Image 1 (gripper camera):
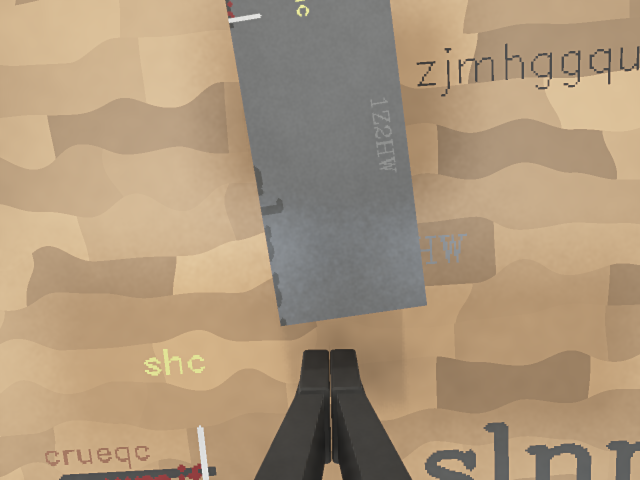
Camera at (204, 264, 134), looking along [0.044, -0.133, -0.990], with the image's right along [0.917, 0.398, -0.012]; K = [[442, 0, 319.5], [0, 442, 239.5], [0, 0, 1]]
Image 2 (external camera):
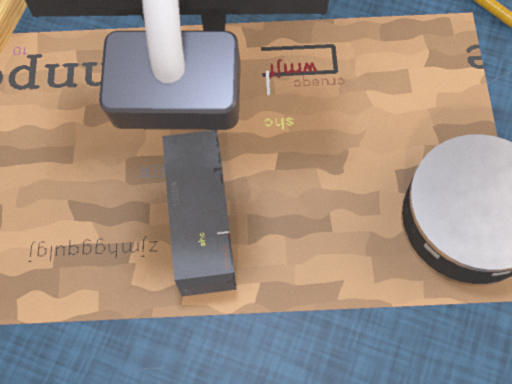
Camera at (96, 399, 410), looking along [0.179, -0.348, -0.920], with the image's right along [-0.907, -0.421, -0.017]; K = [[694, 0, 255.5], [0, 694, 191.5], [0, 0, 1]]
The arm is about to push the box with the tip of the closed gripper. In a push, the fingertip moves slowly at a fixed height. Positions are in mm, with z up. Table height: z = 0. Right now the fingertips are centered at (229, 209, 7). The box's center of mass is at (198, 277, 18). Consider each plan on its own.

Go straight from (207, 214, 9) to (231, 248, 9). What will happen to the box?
It slides, and turns counterclockwise by about 25° (seen from above).

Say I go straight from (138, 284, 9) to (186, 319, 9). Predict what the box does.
It slides, and turns clockwise by about 35° (seen from above).

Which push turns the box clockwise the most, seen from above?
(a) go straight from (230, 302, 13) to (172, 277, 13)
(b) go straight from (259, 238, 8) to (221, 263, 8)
(b)

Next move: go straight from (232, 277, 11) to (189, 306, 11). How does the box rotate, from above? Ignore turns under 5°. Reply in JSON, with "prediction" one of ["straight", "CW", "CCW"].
{"prediction": "CCW"}

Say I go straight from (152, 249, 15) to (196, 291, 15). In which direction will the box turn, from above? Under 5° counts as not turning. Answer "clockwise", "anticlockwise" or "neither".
clockwise

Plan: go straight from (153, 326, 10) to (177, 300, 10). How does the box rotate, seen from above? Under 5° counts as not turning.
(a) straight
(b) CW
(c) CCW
a

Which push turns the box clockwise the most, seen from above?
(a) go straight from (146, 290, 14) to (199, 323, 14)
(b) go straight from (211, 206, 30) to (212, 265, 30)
(a)
